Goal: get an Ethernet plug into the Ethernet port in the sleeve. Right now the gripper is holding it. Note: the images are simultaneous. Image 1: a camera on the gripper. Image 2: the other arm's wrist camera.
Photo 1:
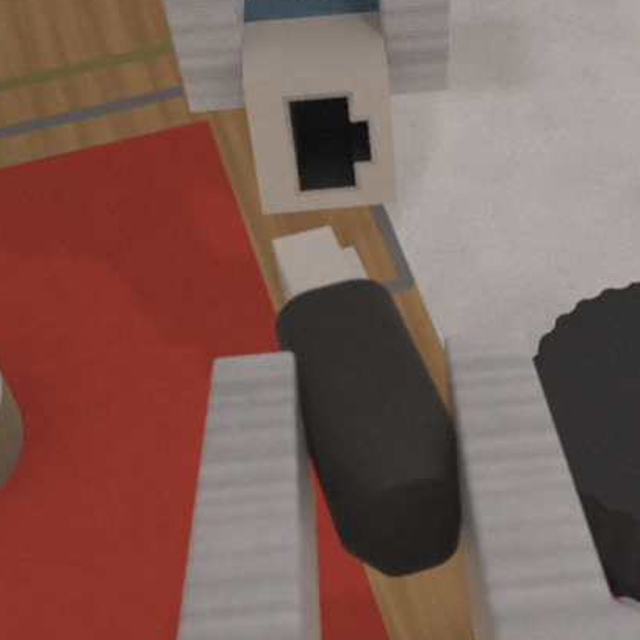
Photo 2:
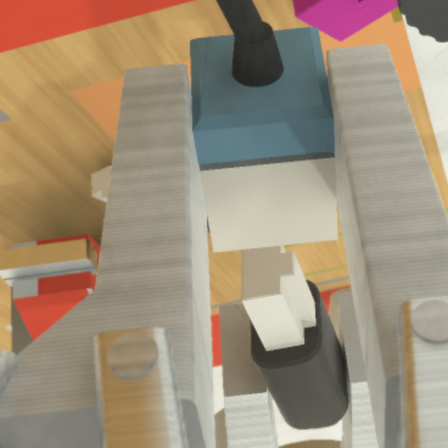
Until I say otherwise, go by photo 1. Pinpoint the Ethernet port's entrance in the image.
[323, 144]
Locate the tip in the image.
[309, 275]
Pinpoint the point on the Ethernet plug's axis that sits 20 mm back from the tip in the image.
[352, 380]
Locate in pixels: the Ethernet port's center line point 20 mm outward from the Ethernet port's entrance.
[329, 235]
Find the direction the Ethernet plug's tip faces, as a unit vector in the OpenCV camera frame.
[-0.29, -0.66, 0.69]
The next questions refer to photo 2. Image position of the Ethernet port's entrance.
[271, 199]
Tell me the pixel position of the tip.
[261, 268]
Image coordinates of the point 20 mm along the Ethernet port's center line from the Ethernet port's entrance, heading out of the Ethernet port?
[279, 284]
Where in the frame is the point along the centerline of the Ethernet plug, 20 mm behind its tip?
[291, 336]
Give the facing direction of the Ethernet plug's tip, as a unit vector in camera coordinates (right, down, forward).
[-0.24, -0.65, -0.72]
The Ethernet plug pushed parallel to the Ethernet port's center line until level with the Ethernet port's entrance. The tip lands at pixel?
[250, 178]
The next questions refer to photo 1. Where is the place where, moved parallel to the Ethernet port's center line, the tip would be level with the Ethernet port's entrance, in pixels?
[304, 179]
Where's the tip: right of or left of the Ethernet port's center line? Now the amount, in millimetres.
2.5 mm left
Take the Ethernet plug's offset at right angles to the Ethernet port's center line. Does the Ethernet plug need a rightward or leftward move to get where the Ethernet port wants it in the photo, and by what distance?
Rightward, 2.5 mm
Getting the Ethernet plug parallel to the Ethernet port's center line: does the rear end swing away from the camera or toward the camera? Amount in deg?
1° away
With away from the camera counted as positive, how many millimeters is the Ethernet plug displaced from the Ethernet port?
4.6 mm
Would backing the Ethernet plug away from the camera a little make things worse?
Yes
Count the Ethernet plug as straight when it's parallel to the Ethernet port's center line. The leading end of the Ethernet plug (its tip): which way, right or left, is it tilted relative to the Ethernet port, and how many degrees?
Left, 11°
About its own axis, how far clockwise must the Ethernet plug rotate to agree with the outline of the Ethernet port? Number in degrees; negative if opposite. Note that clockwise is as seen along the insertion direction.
3
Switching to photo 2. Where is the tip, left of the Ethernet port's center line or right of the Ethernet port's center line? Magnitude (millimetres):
2.7 mm left
